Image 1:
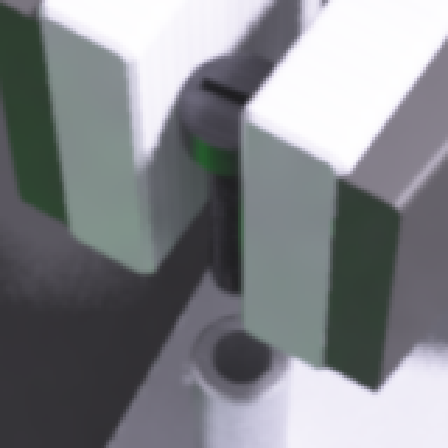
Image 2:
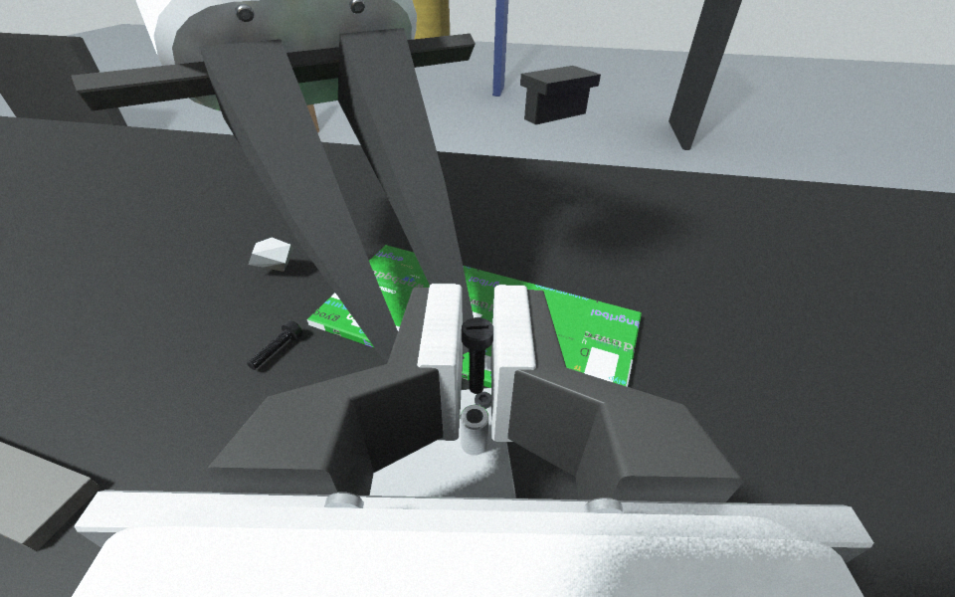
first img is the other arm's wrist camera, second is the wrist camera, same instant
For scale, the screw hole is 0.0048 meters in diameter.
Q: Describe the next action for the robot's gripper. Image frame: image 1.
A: It's lined up and straight, so slide it straight in.
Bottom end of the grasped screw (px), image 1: (237, 274)
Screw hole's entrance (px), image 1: (241, 356)
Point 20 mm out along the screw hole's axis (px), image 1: (242, 220)
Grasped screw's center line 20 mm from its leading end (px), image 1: (237, 115)
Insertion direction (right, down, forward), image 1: [0.01, 0.46, 0.89]
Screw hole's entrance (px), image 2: (474, 416)
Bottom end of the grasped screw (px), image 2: (476, 388)
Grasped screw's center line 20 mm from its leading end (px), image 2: (477, 334)
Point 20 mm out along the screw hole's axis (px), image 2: (475, 369)
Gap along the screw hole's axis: 12.5 mm
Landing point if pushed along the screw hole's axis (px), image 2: (475, 415)
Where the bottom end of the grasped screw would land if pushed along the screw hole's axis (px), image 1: (237, 355)
